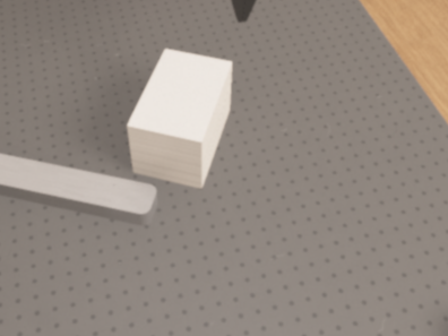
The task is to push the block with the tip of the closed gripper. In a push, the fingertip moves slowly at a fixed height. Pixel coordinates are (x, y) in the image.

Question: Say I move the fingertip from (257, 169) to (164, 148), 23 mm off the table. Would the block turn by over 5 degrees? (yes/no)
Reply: yes

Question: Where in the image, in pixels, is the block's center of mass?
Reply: (183, 116)

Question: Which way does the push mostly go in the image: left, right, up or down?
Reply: left
